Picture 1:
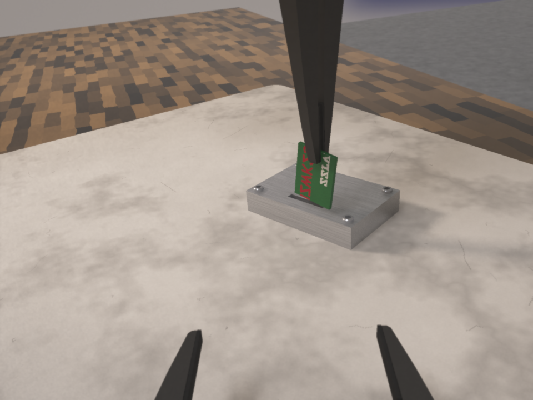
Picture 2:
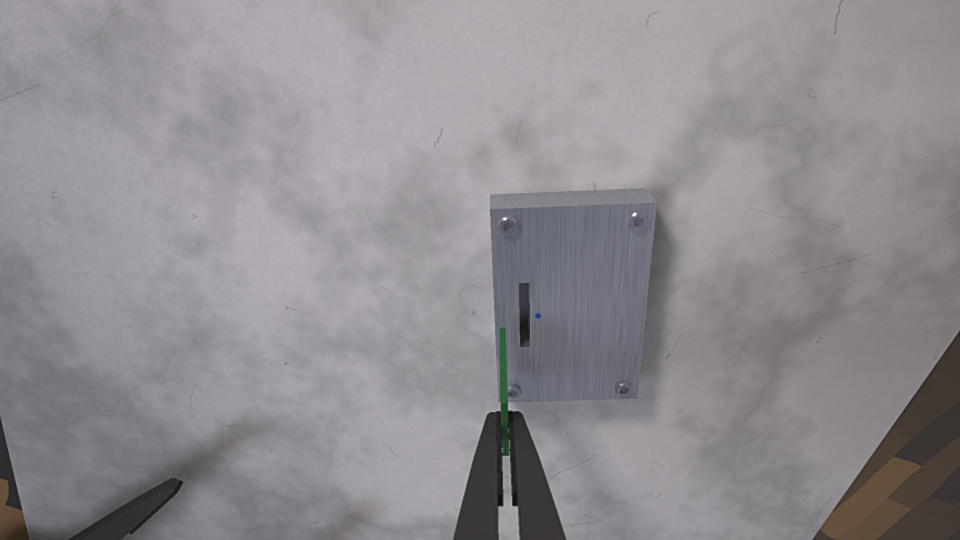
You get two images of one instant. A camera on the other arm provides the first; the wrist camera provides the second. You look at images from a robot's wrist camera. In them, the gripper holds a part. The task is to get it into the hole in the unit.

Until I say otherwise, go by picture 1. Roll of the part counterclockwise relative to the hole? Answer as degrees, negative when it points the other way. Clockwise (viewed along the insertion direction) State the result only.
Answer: 0

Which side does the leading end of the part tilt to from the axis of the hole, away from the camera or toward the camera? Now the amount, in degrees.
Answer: 6 degrees away

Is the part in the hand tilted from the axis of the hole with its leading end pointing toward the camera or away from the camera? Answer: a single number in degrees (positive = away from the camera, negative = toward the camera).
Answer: +6

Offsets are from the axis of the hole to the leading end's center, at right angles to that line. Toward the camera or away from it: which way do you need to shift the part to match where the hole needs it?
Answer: Away

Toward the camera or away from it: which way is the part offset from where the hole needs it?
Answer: Toward

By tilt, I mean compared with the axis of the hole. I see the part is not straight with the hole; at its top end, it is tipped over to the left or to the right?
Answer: It is tipped to the right.

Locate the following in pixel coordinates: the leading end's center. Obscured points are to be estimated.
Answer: (312,200)

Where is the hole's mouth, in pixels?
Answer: (306,200)

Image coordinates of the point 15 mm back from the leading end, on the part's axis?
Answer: (314,177)

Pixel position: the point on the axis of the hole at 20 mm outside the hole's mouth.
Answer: (305,169)

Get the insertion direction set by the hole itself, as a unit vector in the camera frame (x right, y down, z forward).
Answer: [0.08, 0.88, 0.47]

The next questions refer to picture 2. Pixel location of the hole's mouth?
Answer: (524,315)

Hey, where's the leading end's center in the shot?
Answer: (503,353)

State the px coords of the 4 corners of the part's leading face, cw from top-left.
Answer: (499,327), (505,327), (507,378), (501,378)

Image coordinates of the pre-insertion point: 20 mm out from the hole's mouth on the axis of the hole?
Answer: (528,349)

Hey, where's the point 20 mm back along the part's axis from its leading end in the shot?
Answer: (504,399)

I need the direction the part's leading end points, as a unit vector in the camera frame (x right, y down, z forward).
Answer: [0.02, -0.58, 0.81]

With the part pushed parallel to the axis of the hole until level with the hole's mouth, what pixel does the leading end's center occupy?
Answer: (503,342)

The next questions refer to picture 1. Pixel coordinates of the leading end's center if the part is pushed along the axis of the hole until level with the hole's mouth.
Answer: (313,211)

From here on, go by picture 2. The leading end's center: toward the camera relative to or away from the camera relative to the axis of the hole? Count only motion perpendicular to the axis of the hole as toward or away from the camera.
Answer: Away

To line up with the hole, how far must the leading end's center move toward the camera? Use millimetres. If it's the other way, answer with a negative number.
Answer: +10.2
